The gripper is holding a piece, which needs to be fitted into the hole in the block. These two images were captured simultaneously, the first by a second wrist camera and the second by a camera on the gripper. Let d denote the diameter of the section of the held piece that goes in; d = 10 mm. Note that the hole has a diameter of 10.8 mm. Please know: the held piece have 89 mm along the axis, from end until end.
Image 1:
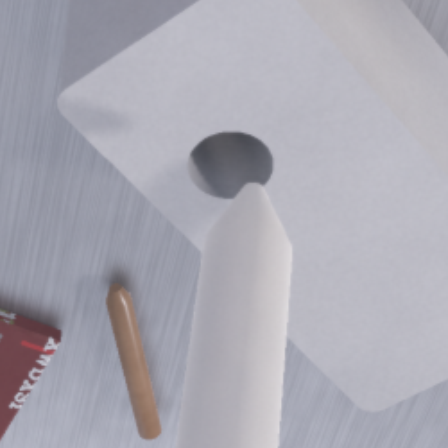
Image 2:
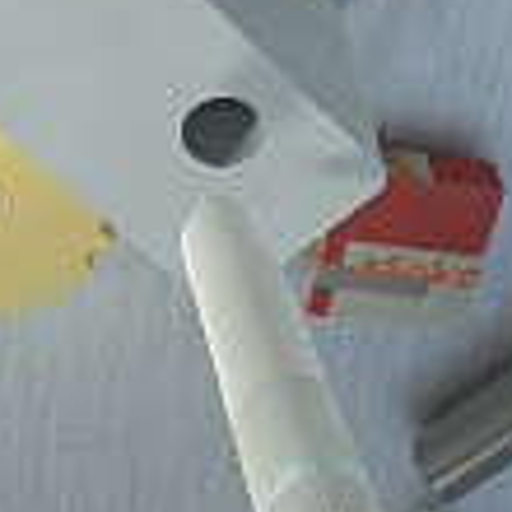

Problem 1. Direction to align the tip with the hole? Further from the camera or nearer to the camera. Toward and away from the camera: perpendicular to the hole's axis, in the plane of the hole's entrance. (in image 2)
Nearer

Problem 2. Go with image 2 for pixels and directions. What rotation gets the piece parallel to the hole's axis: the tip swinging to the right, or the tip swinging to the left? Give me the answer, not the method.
Right

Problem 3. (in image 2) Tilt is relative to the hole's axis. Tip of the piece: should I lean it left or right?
Right.

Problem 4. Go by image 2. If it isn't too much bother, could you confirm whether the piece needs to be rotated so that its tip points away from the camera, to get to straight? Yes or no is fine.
No

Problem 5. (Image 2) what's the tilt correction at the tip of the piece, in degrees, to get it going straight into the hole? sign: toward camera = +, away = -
+8°

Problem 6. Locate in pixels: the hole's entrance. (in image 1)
(230, 165)

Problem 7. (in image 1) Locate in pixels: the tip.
(253, 189)

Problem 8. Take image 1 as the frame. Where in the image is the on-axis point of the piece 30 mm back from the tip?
(231, 405)

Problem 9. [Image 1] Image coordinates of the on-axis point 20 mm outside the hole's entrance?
(238, 274)

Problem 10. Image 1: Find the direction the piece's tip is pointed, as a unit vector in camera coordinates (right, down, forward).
[0.19, -0.66, 0.73]

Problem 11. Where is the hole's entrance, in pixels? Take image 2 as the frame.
(222, 132)

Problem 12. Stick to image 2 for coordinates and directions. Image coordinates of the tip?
(210, 201)

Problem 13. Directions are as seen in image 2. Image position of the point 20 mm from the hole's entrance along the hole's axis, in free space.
(231, 228)

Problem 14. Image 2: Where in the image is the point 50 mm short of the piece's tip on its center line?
(299, 460)

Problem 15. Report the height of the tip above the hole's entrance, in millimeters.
9 mm

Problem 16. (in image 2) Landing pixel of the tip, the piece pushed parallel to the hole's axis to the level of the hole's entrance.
(207, 158)

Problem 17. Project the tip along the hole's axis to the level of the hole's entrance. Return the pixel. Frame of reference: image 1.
(249, 141)

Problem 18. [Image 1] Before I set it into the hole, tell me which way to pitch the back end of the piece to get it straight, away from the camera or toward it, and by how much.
Toward the camera by 8°

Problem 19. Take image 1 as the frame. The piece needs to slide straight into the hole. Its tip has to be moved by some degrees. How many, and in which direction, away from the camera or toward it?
8 degrees, away from the camera.

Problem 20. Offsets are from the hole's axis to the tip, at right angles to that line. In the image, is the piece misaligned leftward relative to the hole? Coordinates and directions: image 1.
No

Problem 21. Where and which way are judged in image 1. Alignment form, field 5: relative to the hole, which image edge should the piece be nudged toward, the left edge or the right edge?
Left edge
